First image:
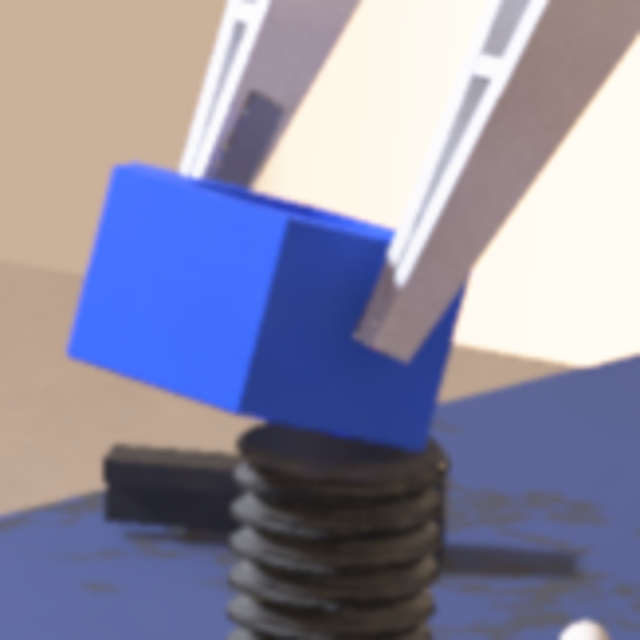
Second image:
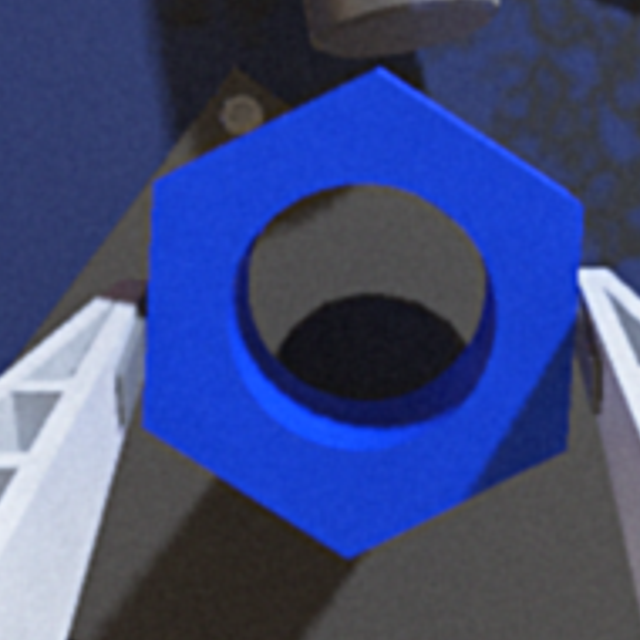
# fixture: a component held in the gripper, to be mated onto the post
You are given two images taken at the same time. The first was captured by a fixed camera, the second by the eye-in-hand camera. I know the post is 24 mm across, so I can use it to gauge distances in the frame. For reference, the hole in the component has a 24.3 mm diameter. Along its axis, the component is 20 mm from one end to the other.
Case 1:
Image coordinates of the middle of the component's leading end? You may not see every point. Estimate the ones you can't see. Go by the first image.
[251, 393]

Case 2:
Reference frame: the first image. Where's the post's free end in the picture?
[340, 440]

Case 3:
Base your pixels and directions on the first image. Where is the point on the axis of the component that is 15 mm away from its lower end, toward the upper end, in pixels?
[286, 259]

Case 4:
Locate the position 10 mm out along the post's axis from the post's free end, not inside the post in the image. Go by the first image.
[346, 350]

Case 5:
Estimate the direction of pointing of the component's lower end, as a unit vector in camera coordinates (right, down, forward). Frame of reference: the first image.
[-0.25, 0.96, 0.12]

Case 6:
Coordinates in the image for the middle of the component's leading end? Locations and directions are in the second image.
[366, 284]

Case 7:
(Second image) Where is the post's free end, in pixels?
[372, 402]

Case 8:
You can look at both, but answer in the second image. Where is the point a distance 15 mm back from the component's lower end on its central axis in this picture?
[363, 307]

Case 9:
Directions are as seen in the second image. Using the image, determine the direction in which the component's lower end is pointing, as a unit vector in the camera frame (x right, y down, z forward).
[-0.02, -0.08, 1.00]

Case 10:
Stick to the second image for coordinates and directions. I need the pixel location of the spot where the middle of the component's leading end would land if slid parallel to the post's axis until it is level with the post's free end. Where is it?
[367, 289]

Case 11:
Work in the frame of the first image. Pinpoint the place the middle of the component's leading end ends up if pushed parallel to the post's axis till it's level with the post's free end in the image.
[248, 448]

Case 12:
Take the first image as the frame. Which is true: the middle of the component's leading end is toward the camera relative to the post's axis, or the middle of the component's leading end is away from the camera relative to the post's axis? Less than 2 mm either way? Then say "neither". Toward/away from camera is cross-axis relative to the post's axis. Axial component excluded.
toward

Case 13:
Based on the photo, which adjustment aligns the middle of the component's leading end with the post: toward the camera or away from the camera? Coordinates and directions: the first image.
away

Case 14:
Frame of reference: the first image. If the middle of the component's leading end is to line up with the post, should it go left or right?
right

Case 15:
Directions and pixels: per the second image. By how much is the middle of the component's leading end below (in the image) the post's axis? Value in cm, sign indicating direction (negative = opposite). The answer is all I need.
-1.19

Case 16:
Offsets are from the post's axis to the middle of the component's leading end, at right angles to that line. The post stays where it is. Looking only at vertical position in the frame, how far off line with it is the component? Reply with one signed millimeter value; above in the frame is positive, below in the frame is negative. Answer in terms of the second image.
+11.9 mm
